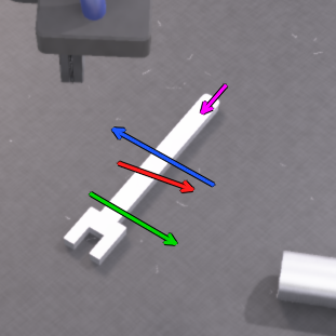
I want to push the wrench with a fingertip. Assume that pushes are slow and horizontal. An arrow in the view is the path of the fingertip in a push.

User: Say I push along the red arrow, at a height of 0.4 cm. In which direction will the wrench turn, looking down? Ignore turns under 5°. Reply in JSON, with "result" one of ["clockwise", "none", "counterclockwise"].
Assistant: {"result": "clockwise"}
